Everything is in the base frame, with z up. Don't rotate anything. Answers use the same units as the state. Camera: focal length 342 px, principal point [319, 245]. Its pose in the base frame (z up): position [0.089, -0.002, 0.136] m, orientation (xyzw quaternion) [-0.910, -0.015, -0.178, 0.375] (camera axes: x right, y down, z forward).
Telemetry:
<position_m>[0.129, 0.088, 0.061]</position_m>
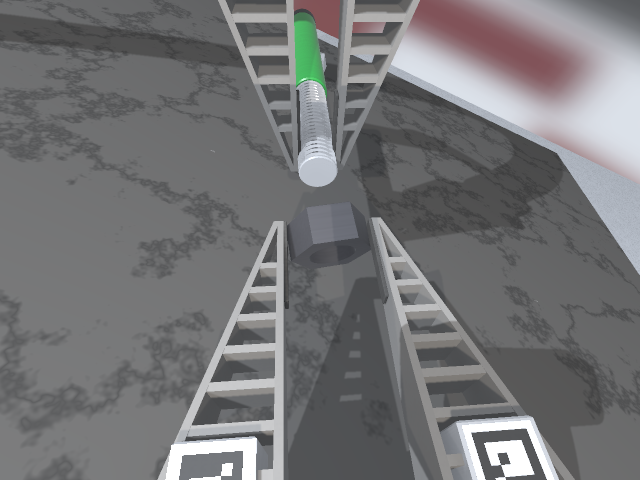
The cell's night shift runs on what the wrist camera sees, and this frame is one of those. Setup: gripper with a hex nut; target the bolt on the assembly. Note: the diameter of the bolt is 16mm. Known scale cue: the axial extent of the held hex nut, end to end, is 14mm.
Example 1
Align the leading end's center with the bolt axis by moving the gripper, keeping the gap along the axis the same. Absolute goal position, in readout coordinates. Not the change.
[0.126, 0.088, 0.065]
